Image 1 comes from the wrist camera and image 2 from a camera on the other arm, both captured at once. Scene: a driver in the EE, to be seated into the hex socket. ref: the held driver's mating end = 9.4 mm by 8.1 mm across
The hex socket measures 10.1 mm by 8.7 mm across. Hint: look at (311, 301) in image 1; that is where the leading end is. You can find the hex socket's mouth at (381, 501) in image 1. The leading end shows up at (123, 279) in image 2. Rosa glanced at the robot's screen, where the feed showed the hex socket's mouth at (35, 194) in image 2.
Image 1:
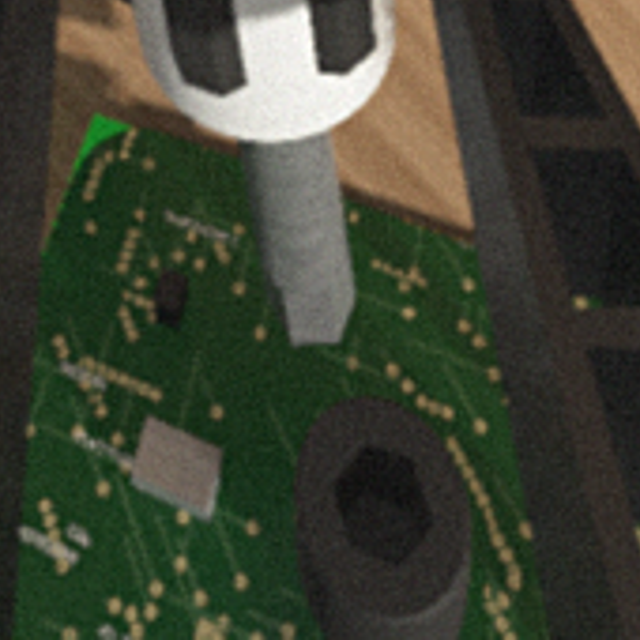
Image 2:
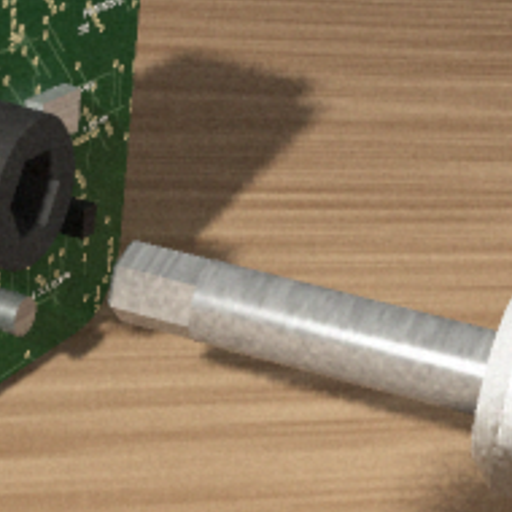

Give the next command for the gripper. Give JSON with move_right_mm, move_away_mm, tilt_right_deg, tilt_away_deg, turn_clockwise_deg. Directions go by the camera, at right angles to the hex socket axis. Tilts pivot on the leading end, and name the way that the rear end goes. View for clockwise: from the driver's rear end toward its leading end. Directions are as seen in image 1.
{"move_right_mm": 7.0, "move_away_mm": -12.9, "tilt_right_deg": 5, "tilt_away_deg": -1, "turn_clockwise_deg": 18}
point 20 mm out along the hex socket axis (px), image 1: (383, 393)
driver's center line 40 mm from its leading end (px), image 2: (466, 368)
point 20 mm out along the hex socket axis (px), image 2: (203, 242)
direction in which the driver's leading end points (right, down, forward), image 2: [-0.93, -0.26, 0.26]
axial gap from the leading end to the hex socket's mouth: 6.4 mm
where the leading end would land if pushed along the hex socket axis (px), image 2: (73, 264)
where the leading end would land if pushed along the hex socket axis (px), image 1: (312, 334)
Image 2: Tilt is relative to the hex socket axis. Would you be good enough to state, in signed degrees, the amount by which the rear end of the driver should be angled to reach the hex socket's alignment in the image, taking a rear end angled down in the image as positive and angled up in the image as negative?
+2.0°
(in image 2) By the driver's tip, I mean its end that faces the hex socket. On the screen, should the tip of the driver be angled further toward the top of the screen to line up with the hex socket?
Yes
